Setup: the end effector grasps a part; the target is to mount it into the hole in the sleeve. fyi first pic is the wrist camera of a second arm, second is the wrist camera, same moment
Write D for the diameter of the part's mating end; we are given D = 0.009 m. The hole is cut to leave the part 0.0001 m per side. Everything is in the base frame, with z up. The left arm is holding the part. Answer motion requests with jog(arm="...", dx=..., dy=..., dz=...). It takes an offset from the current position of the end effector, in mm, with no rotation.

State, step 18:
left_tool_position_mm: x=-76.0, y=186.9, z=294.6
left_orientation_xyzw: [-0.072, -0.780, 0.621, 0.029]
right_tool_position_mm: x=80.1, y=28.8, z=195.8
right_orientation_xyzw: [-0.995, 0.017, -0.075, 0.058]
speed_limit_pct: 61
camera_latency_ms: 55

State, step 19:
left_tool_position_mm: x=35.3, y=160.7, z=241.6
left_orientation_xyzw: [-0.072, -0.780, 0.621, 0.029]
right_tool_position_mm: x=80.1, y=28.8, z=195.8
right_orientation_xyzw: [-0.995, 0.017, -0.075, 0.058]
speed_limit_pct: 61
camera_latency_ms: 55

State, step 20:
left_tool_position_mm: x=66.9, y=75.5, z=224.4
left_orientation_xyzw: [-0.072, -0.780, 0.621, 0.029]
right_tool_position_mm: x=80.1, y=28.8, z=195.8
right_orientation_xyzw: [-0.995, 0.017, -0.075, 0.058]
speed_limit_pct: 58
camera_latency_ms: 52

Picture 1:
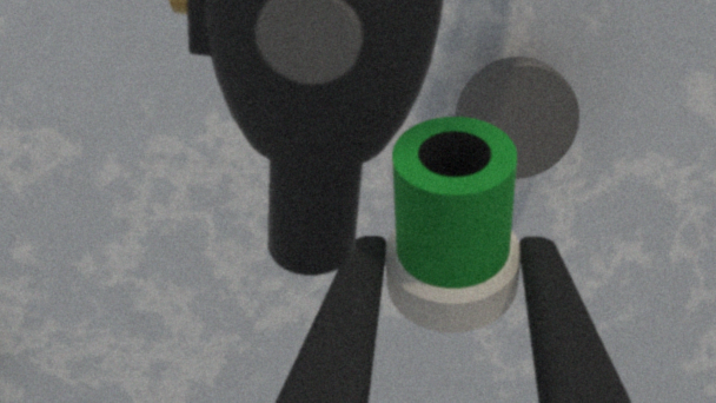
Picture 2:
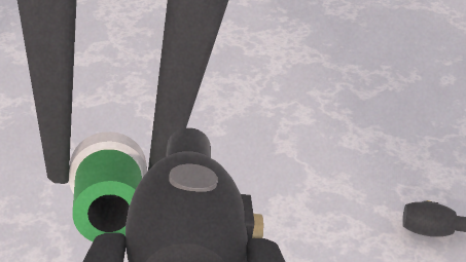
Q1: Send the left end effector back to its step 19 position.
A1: jog(arm="left", dx=-31.6, dy=85.2, dz=17.2)
